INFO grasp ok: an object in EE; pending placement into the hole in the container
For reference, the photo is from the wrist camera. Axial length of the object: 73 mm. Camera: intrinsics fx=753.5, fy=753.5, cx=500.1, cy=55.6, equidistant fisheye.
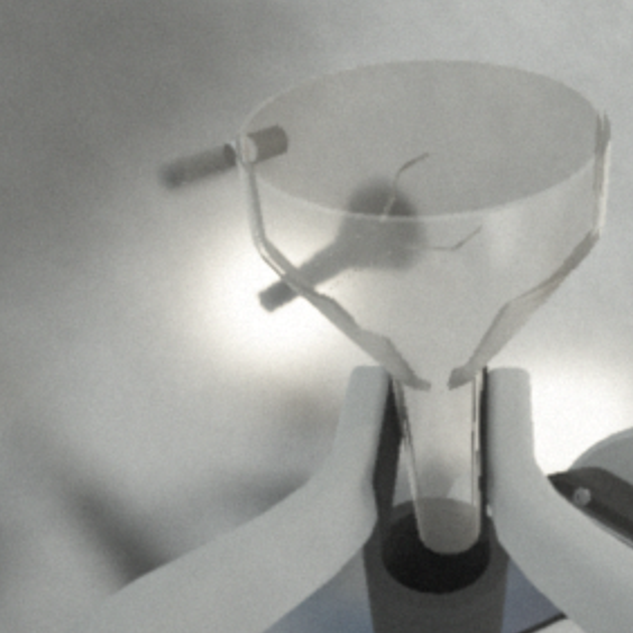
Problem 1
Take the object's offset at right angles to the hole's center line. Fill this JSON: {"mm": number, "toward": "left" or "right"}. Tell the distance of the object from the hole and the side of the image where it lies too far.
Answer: {"mm": 2.2, "toward": "right"}
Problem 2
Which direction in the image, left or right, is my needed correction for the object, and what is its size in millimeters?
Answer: Left, 2.2 mm
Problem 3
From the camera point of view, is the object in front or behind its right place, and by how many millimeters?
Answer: Behind, 2.8 mm
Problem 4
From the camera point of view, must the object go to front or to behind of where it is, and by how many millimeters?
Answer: To front, 2.8 mm
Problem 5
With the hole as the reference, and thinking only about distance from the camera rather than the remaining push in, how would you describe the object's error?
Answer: Further from the camera than the target
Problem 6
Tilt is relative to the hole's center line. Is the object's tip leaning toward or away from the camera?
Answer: It's leaning away from the camera.
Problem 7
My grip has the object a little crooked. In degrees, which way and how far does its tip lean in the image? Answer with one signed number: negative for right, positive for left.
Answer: -3°
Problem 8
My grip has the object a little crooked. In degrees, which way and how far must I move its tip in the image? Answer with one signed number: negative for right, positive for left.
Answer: 3°
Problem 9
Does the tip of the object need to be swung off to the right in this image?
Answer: No.
